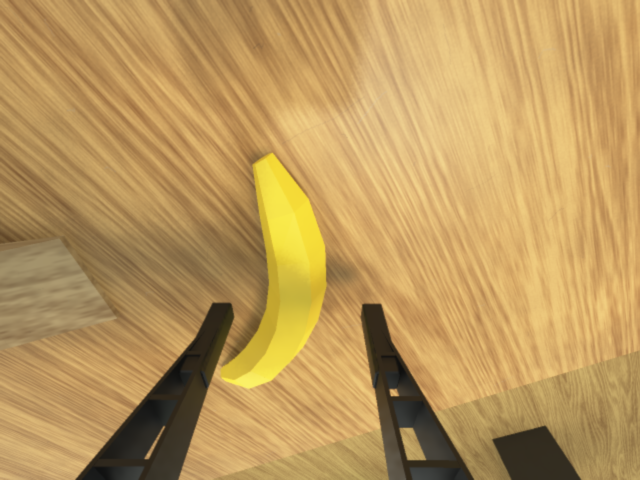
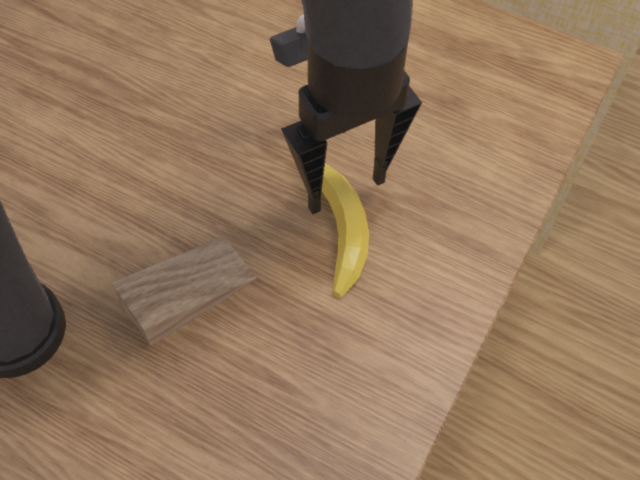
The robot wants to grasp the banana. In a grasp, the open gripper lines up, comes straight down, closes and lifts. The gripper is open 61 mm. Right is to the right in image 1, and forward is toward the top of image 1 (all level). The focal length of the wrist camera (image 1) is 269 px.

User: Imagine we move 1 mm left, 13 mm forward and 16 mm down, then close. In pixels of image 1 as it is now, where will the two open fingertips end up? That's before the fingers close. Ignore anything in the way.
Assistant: (236, 267) and (357, 267)

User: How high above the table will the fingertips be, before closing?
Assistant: 9 mm

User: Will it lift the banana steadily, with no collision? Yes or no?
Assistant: Yes
